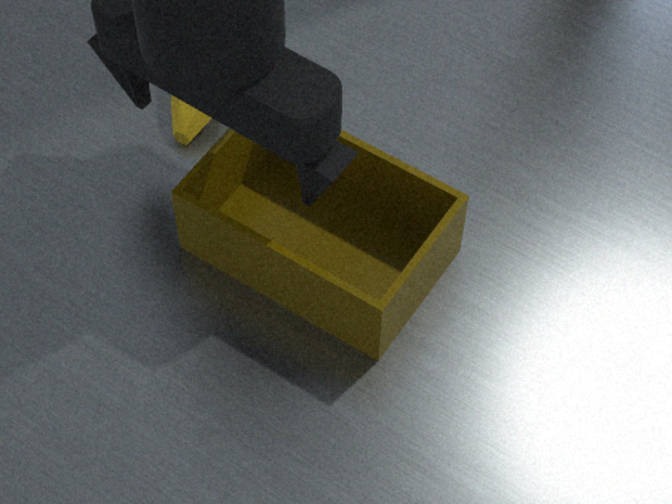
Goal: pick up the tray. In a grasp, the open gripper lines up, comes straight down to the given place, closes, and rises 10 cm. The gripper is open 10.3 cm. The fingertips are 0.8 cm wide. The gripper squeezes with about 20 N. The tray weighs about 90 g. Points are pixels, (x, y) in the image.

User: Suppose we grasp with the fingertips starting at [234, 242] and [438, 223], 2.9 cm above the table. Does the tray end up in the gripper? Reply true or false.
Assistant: false
